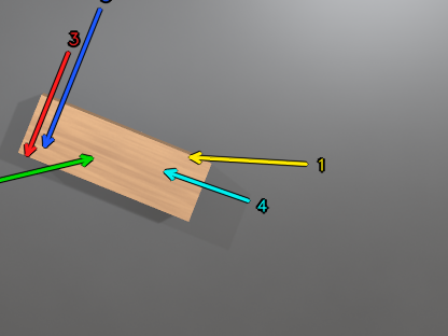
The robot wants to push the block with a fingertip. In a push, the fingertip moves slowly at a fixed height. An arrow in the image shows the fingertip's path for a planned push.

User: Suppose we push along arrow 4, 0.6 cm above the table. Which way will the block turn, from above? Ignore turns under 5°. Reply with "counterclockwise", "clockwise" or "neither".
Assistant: neither
